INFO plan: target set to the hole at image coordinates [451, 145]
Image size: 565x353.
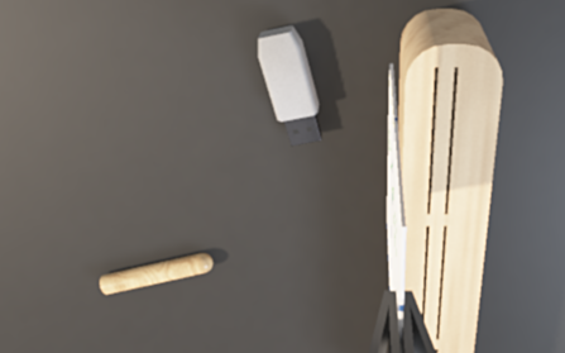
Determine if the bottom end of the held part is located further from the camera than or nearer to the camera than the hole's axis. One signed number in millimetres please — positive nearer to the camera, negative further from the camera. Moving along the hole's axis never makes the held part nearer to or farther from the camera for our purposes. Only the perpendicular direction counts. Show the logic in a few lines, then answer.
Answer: Leading end at x=389, y=146, hole at x=451, y=145
Gap along the axis ≈ 12.4 mm
Pushed straight in, it lands at x=388, y=129
Its miss has a component of 24.8 px nearer to the camera
Scale that way ≈ 2.73 px/mm
Offset = 24.8 / 2.73 = 9.1 mm
Answer: 9.1
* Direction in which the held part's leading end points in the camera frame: [0.00, -0.52, 0.85]
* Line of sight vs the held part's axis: 27 deg
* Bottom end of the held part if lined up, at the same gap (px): x=455, y=163
